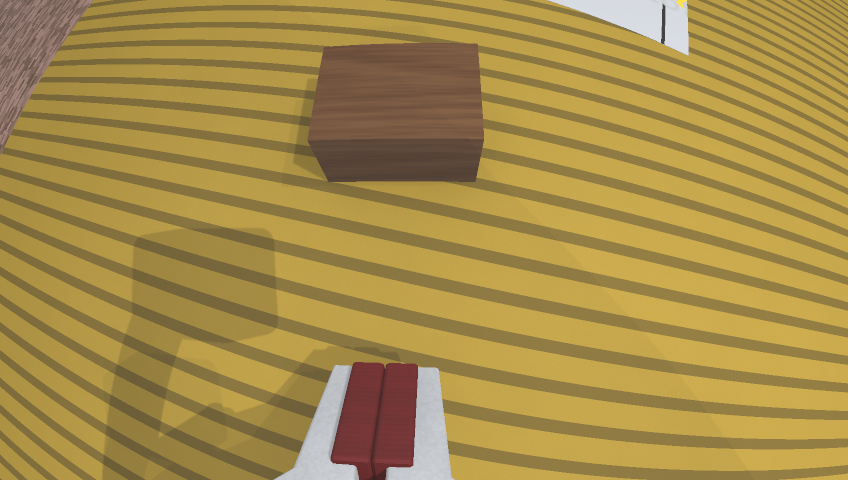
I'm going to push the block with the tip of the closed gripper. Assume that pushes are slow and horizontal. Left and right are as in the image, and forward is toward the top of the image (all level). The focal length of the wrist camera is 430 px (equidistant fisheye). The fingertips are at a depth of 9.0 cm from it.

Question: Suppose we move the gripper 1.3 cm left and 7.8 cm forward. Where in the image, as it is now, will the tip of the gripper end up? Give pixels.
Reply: (348, 92)

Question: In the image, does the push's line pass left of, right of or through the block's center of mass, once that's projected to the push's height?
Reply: Left of it

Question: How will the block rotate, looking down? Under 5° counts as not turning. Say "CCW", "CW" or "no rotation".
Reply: CW

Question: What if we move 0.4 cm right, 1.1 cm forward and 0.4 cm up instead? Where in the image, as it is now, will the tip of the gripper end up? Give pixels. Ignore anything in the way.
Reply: (404, 342)

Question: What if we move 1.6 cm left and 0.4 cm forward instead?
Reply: (317, 371)

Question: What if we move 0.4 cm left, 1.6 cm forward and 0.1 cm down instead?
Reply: (369, 319)

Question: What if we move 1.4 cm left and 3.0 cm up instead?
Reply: (279, 393)

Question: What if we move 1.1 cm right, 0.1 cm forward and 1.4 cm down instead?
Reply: (435, 385)

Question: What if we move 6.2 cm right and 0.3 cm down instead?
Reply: (646, 377)
